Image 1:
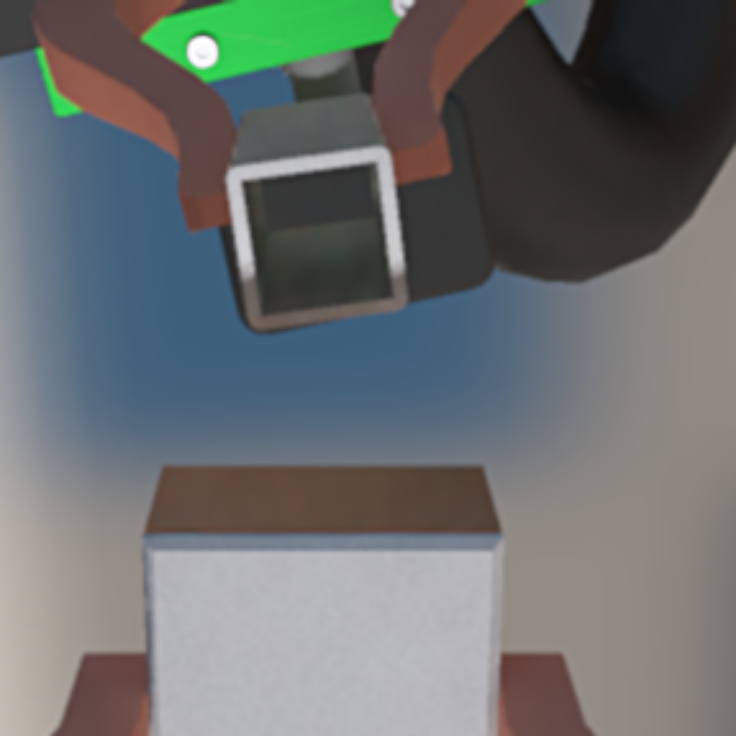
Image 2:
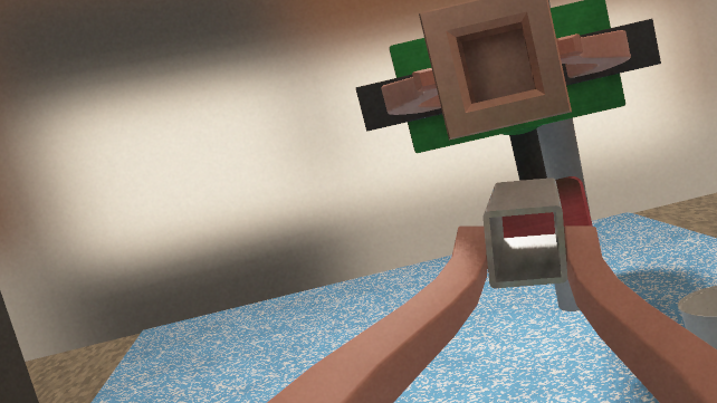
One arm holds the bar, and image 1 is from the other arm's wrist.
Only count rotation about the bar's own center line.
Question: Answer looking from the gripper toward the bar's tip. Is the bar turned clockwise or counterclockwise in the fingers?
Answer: counterclockwise

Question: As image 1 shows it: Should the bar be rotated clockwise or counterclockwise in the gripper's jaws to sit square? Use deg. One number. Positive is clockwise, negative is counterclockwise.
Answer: -5.0

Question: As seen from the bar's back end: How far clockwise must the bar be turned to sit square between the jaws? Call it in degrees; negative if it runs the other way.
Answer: 5.0

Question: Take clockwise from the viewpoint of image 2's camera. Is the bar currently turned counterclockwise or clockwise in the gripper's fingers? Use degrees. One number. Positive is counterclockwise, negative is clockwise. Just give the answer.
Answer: 5.0
